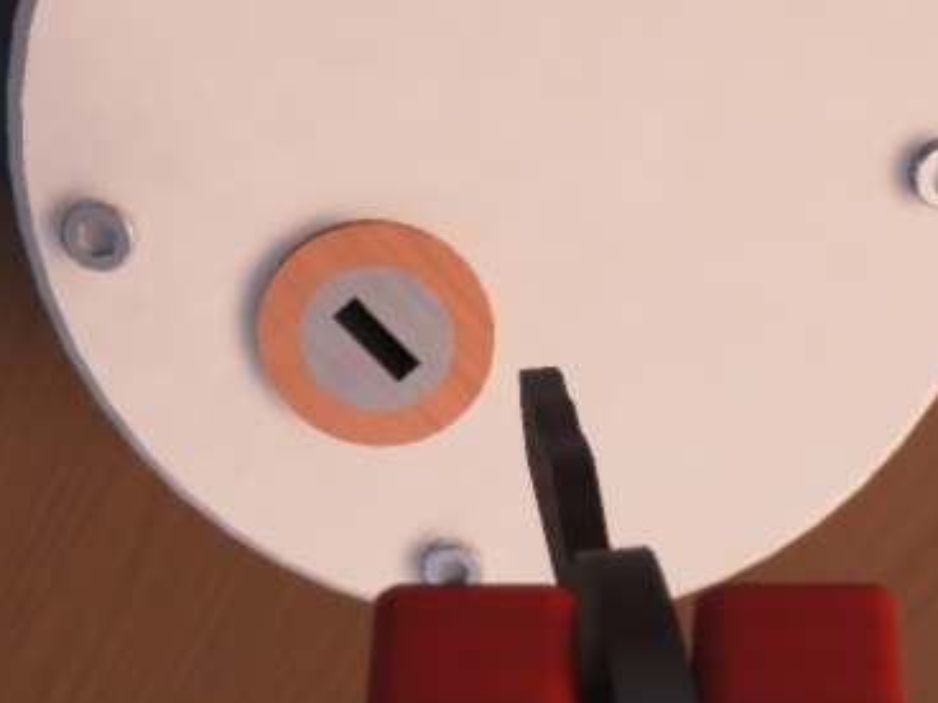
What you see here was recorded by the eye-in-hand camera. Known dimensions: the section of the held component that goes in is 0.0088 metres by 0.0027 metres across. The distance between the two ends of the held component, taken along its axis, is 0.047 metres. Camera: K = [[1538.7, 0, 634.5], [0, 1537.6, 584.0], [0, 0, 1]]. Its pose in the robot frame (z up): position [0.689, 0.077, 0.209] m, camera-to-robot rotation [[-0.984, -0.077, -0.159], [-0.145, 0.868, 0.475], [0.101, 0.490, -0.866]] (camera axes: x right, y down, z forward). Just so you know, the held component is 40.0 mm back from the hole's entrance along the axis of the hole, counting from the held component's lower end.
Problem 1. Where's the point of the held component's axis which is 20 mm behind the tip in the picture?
[580, 544]

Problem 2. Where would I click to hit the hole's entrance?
[377, 340]

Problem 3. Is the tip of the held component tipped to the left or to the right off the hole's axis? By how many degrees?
5.2° left

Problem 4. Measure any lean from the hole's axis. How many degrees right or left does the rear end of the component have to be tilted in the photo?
5.2° left.

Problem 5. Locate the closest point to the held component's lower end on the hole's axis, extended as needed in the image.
[353, 529]

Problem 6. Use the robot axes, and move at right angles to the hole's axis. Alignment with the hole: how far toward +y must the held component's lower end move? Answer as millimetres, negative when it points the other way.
13.0

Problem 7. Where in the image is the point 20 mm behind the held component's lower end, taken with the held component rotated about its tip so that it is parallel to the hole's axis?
[553, 508]

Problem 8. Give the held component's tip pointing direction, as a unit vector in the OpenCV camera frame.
[-0.18, -0.60, 0.78]

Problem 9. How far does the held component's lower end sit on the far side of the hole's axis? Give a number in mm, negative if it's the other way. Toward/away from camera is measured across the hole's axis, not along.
-12.0

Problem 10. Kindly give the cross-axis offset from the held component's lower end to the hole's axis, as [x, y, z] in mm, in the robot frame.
[12.3, 13.0, 0.0]

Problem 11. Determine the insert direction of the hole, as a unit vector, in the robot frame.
[0.00, 0.00, -1.00]

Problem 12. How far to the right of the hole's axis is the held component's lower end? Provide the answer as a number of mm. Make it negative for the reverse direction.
13.3

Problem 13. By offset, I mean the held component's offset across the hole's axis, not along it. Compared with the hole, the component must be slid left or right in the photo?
Left

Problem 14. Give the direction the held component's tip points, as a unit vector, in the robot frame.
[0.10, -0.12, -0.99]

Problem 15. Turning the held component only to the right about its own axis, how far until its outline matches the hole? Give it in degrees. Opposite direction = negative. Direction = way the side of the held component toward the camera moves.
-38.8

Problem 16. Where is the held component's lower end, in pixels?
[538, 383]

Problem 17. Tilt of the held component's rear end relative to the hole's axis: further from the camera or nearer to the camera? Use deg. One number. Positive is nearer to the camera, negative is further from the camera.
-7.5

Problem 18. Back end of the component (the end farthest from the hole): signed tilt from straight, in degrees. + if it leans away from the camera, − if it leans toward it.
7.5°

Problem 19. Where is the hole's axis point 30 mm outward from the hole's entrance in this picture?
[360, 472]
